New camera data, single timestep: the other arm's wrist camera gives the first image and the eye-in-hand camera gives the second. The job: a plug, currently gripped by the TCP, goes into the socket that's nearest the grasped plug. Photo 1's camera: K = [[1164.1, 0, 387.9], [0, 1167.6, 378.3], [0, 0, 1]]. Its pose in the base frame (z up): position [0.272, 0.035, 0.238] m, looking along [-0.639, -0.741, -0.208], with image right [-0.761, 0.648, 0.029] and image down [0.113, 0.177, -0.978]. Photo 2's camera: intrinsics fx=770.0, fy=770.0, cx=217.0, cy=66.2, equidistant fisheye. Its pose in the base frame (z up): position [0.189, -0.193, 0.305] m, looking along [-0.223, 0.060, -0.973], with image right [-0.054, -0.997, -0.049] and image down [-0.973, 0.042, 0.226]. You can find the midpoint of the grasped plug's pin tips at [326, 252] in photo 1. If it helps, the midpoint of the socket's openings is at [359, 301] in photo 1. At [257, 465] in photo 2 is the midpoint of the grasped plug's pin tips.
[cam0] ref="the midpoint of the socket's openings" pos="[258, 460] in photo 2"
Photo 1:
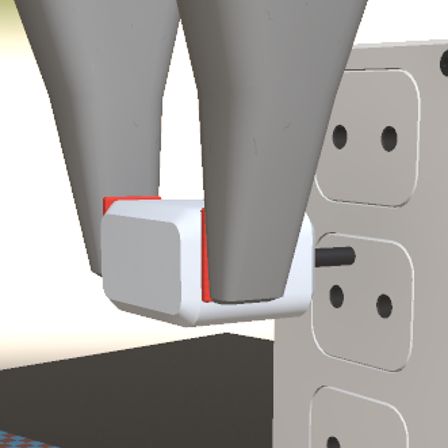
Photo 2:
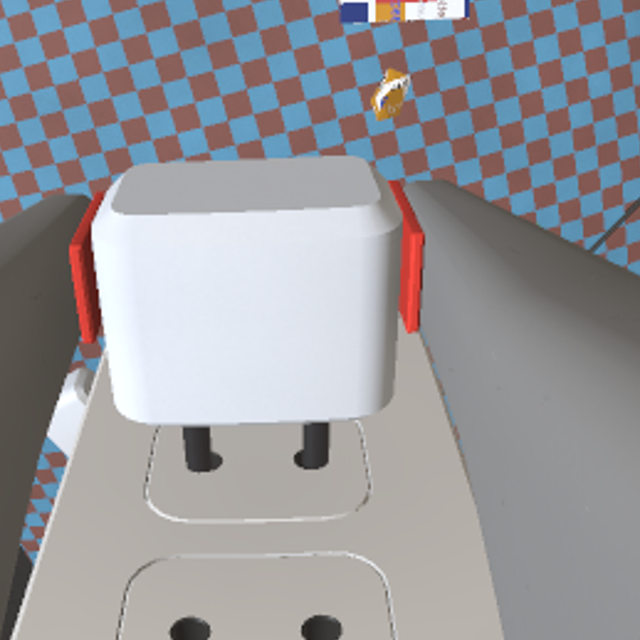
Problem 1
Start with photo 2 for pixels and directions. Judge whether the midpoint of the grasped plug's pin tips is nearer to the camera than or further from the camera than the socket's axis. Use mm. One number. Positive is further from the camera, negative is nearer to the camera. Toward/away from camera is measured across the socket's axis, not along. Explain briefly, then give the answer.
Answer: Photo 2: leading end at [257, 465], socket at [258, 460]
Photo 1: leading end at [326, 252], socket at [359, 301]
Let g be the gap along the axis, d the offset away from photo 2's camera, and s the offset to the right in photo 2
s ≈ -0.1 mm
In photo 2 it looks -0.8 mm out along the axis: 0.74 g + 0.67 d = -0.8
In photo 1 it looks -12.5 mm across the axis (down is positive): 0.99 d - 0.15 s = -12.5
Solving: g = 10.4 mm, d = -12.6 mm
So: -12.6
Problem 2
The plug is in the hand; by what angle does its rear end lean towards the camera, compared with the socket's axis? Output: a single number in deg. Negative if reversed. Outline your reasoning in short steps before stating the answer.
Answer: Leading end at [257, 465]
50 mm back along its center line: [245, 188]
If it were straight, that would be at [245, 188]
The difference has a component of 0.0 px nearer to the camera
At about 2.76 px/mm, that's 0.0 / 2.76 = 0.0 mm
Its rear end leans asin(0.0 / 50) = 0° that way
So: 0
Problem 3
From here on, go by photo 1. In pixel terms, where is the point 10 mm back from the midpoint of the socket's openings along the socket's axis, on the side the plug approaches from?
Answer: [328, 304]
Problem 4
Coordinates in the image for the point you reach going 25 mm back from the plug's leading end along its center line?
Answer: [239, 257]
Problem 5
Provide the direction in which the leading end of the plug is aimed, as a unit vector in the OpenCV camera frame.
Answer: [0.76, -0.11, 0.64]
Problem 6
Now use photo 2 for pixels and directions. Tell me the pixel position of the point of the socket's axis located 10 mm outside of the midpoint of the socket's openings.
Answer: [256, 420]
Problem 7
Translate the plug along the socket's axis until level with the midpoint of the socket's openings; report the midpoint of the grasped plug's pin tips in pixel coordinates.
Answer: [259, 507]
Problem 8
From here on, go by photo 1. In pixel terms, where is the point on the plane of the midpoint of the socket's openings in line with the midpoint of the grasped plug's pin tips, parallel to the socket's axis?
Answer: [360, 250]
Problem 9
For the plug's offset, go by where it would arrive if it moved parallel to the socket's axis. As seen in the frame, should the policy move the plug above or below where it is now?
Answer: Below
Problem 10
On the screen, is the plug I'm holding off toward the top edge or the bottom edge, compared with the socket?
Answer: top
